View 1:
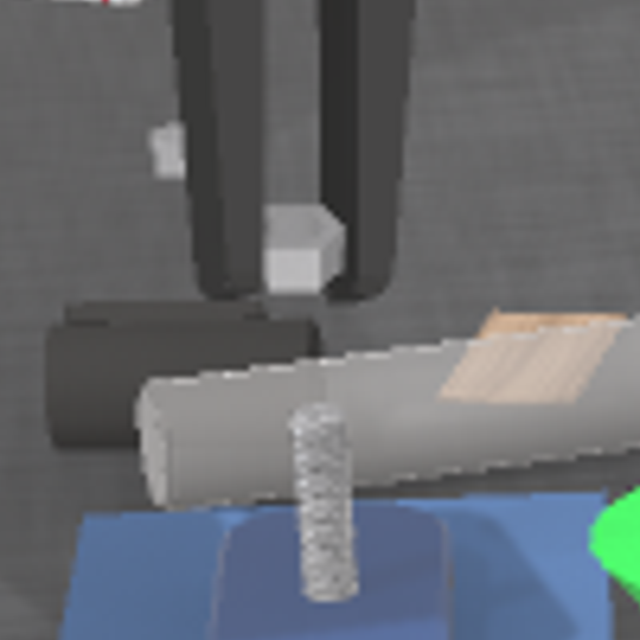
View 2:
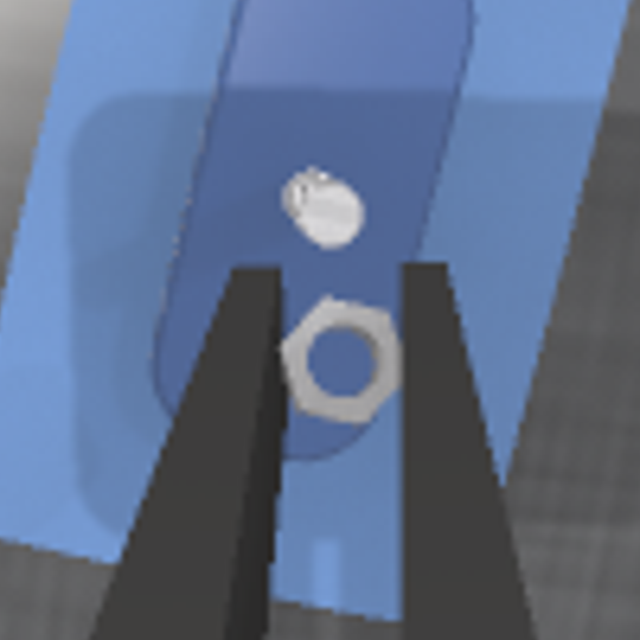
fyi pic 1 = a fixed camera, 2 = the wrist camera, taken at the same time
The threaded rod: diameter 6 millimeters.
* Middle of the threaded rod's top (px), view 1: [317, 412]
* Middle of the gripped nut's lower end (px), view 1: [294, 268]
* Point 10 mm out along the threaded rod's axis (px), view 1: [311, 323]
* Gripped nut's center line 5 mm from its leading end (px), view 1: [293, 228]
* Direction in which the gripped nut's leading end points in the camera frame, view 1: [-0.03, 0.76, 0.64]
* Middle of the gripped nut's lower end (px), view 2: [337, 364]
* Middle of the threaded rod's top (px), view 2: [332, 216]
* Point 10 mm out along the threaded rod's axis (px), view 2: [344, 226]
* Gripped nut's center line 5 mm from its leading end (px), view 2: [344, 360]
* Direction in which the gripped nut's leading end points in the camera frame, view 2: [-0.15, 0.14, 0.98]
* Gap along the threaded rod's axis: 12.5 mm
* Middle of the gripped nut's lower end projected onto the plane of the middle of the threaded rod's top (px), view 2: [322, 340]
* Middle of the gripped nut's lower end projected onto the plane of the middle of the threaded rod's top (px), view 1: [303, 379]
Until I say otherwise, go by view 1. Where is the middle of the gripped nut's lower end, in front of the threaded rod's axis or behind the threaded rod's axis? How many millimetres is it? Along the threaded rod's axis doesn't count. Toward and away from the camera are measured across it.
Behind, 11.7 mm
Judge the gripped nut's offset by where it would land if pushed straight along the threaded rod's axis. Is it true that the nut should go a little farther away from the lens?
No
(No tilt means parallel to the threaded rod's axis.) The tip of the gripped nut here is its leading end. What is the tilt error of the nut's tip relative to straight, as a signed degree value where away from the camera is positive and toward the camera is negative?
+14.6°
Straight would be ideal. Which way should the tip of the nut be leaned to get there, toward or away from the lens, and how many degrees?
Toward the lens, 14.6°
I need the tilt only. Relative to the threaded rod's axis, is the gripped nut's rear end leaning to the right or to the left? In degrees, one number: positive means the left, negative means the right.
-2.1
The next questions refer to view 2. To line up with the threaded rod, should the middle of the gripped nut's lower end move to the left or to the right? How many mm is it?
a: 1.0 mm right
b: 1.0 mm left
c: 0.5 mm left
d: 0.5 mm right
a
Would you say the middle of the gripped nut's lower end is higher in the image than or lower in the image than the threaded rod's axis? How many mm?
Lower, 11.8 mm
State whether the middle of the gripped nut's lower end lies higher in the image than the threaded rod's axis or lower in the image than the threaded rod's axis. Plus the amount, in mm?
Lower, 11.8 mm
